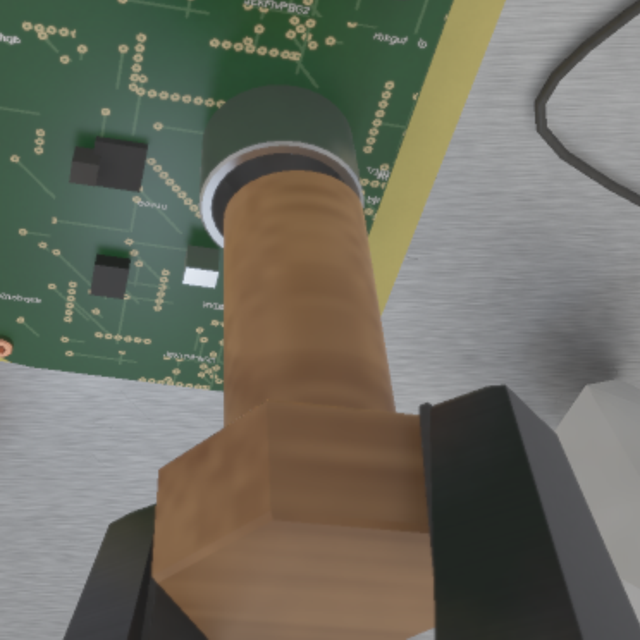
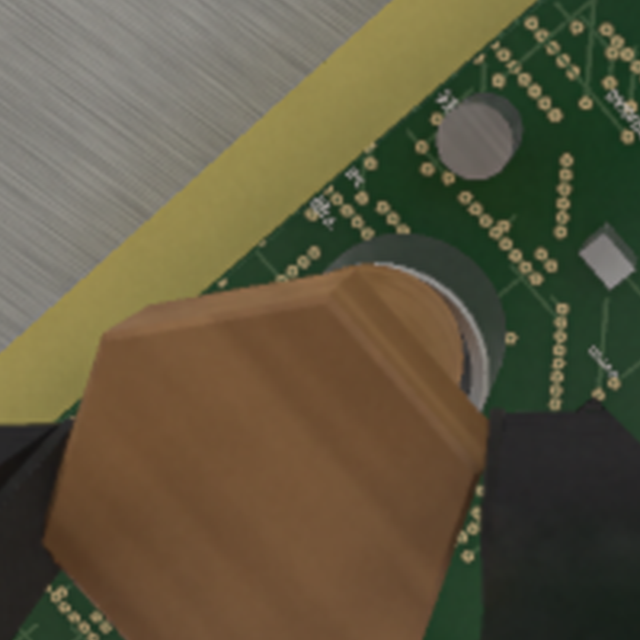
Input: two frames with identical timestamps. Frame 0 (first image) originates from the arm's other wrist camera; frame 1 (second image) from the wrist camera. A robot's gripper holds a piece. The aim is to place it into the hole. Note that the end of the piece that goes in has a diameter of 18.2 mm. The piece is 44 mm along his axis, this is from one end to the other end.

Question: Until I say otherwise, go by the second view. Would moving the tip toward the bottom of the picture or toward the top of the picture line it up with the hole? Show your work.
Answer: Tip at (370, 355), hole at (380, 369)
Gap along the axis ≈ 1.0 mm
Pushed straight in, it lands at (373, 352)
Its miss has a component of 17.1 px toward the top of the picture
Scale that way ≈ 9.63 px/mm
Offset = 17.1 / 9.63 = 1.8 mm
Answer: down

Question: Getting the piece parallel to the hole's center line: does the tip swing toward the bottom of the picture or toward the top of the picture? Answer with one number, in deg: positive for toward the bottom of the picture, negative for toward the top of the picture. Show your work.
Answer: Tip at (370, 355)
30 mm back along its center line: (302, 446)
If it were straight, that would be at (281, 477)
The difference has a component of 31.3 px toward the top of the picture
At about 12.05 px/mm, that's 31.3 / 12.05 = 2.6 mm
Its rear end leans asin(2.6 / 30) = 5° that way, so its tip points toward the bottom of the picture
Answer: -5

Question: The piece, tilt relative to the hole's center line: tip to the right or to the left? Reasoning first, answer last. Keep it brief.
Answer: Tip at (370, 355)
30 mm back along its center line: (302, 446)
If it were straight, that would be at (281, 477)
The difference has a component of 21.8 px to the right
At about 12.55 px/mm, that's 21.8 / 12.55 = 1.7 mm
Its rear end leans asin(1.7 / 30) = 3° that way, so its tip points to the left
Answer: left

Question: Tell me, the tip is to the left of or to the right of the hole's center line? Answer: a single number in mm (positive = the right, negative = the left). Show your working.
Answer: Tip at (370, 355), hole at (380, 369)
Gap along the axis ≈ 1.0 mm
Pushed straight in, it lands at (373, 352)
Its miss has a component of 6.4 px to the left
Scale that way ≈ 9.93 px/mm
Offset = 6.4 / 9.93 = 0.6 mm
Answer: -0.6

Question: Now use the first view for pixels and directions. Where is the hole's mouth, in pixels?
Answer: (281, 208)

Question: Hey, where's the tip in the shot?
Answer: (293, 219)

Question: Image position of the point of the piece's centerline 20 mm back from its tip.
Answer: (304, 356)

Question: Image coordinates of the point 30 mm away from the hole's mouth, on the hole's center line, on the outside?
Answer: (294, 409)

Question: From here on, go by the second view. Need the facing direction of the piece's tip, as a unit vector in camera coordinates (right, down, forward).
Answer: [0.06, -0.14, 0.99]

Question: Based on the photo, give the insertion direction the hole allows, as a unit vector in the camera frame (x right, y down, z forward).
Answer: [0.12, -0.23, 0.97]

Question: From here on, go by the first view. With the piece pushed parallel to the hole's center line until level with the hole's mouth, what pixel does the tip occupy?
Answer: (293, 214)
